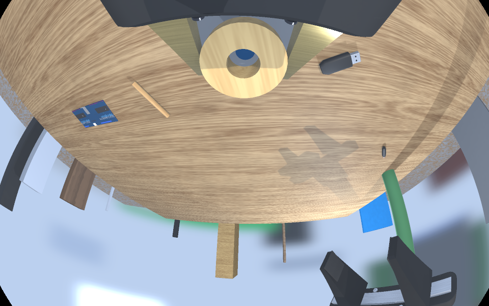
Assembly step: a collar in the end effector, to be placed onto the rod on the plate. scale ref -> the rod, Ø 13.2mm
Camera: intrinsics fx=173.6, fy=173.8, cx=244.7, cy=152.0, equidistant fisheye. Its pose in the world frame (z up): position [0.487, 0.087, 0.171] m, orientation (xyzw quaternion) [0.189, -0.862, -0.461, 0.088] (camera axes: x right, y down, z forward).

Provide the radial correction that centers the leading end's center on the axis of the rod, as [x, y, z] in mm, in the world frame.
[-0.7, 0.0, 0.0]
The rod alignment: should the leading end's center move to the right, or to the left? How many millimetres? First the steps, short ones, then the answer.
Leading end at (244, 53), rod at (245, 51)
Gap along the axis ≈ 4.5 mm
Pushed straight on, it lands at (244, 51)
Its miss has a component of 1.0 px to the left
Scale that way ≈ 1.48 px/mm
Offset = 1.0 / 1.48 = 0.7 mm
Answer: Right, 0.7 mm
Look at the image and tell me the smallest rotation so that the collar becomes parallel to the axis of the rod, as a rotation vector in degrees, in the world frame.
[0, 0, 0]
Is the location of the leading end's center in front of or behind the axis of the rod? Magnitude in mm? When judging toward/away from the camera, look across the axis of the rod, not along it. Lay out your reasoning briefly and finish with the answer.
Leading end at (244, 53), rod at (245, 51)
Gap along the axis ≈ 4.5 mm
Pushed straight on, it lands at (244, 51)
Its miss has a component of 0.3 px toward the viewer
Scale that way ≈ 1.29 px/mm
Offset = 0.3 / 1.29 = 0.2 mm
Answer: In front, 0.2 mm
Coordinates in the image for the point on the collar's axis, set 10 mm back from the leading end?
(243, 59)
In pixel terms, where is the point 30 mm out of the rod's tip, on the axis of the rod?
(243, 72)
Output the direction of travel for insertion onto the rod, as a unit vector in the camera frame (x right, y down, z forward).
[0.02, -0.83, 0.56]
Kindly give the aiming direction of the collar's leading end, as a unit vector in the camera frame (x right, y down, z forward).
[0.02, -0.83, 0.56]
